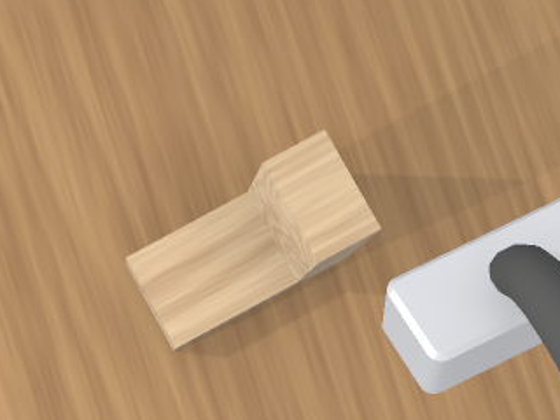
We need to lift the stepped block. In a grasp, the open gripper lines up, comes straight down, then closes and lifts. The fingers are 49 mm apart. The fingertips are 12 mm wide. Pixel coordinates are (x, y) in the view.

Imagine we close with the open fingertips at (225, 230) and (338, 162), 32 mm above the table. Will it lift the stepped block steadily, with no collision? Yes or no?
Yes
